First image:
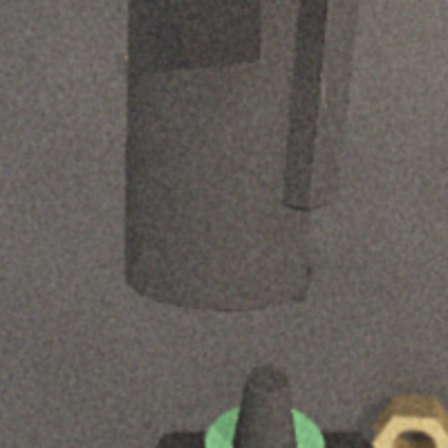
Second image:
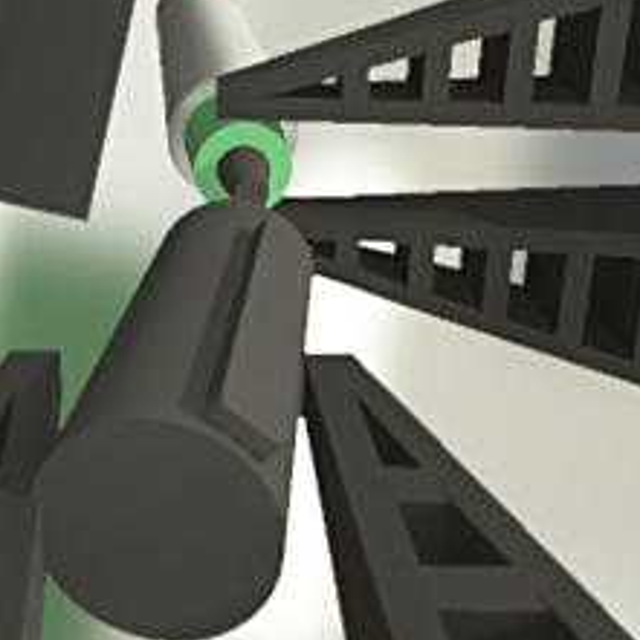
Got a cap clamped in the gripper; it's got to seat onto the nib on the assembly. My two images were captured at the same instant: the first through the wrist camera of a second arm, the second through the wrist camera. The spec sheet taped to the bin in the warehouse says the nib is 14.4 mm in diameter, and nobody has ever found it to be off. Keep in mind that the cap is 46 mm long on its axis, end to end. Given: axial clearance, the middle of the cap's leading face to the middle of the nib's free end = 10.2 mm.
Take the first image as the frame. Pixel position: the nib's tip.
(266, 378)

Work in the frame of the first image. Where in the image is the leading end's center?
(214, 279)

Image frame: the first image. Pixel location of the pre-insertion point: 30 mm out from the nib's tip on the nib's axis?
(276, 93)

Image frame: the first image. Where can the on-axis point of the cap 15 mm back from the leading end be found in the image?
(223, 128)

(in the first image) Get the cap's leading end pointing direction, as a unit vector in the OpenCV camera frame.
[-0.06, 0.95, 0.31]

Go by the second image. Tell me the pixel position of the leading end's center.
(234, 272)

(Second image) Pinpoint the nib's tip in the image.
(251, 195)

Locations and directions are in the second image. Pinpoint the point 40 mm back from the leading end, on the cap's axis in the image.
(171, 478)

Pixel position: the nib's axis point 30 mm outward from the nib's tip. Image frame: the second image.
(287, 315)

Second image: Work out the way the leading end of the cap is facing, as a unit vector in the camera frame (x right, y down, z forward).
[0.22, -0.28, 0.94]

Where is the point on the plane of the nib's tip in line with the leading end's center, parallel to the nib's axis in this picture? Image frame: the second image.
(226, 235)

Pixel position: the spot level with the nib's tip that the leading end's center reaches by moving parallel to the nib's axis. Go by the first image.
(215, 360)

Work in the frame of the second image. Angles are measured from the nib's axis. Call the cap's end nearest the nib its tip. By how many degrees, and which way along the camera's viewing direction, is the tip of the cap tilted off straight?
6° away from the camera

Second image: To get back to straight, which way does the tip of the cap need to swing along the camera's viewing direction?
Toward the camera

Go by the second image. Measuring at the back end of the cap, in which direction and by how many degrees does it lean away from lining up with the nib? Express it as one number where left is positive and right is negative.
+11°

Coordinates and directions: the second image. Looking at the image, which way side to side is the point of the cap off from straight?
Right

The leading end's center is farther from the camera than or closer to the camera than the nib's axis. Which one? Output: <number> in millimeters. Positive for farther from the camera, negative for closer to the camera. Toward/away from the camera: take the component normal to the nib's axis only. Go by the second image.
4.5

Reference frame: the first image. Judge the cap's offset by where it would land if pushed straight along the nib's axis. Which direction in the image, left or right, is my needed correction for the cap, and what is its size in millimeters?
Right, 5.4 mm

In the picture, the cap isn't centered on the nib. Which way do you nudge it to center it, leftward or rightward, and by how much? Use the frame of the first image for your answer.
Rightward, 5.4 mm
